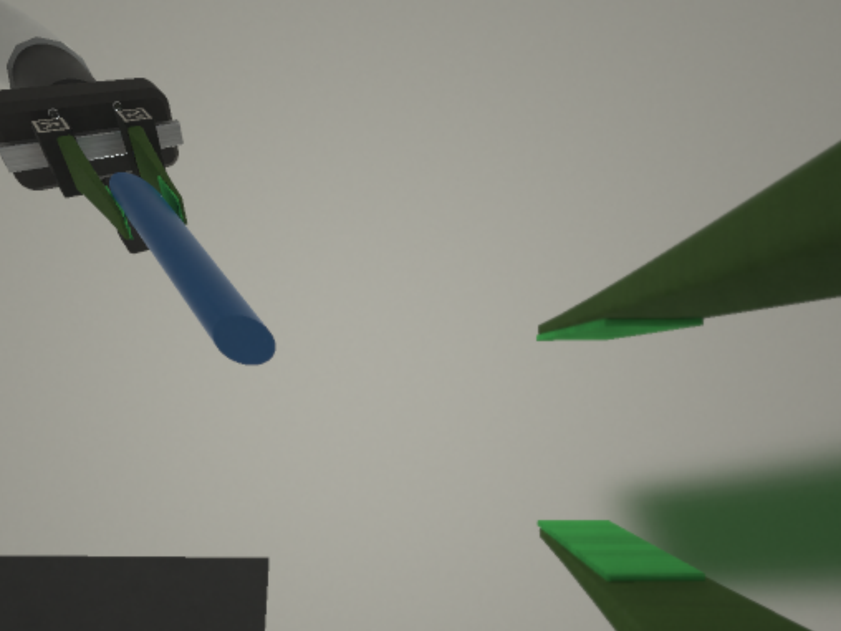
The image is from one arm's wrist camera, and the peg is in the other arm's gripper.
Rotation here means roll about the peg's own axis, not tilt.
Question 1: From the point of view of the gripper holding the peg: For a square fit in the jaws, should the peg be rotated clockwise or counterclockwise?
counterclockwise
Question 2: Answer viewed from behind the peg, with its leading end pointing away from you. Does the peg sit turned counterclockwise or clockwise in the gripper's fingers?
clockwise
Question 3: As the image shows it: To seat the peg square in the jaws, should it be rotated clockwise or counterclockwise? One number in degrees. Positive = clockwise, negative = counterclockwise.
31
